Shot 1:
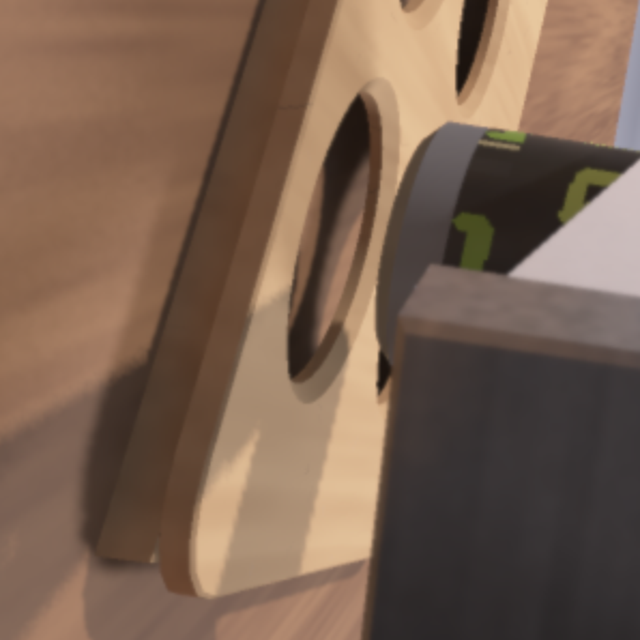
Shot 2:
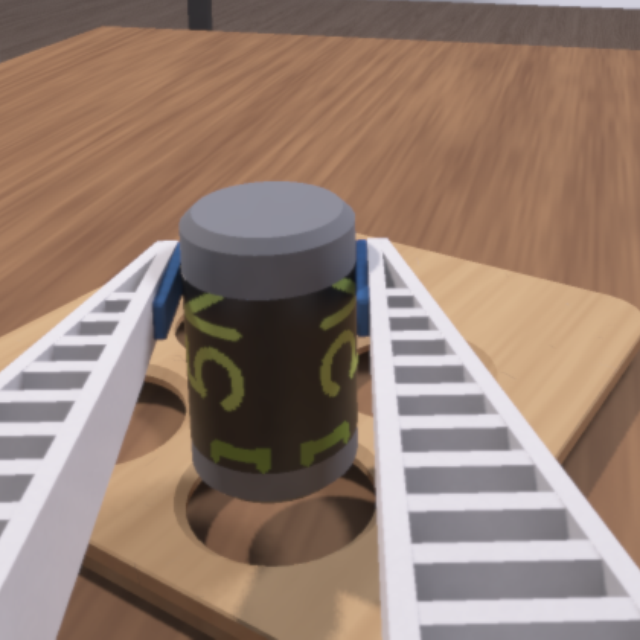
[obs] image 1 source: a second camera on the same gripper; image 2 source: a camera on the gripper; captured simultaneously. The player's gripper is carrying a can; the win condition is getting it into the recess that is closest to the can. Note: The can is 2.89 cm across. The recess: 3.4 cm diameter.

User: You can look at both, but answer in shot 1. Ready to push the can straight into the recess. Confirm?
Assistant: Yes. It's lined up and straight, so slide it straight in.
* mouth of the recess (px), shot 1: [349, 236]
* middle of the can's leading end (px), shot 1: [409, 240]
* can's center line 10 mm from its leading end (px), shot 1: [494, 253]
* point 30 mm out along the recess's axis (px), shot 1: [603, 275]
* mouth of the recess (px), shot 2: [282, 488]
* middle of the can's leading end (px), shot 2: [275, 455]
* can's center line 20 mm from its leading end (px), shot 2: [272, 352]
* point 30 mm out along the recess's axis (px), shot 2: [278, 335]
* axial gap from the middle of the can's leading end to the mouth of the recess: 7.1 mm
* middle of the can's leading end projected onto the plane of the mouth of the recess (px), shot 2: [276, 491]
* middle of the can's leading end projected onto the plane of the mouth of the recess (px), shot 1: [348, 231]
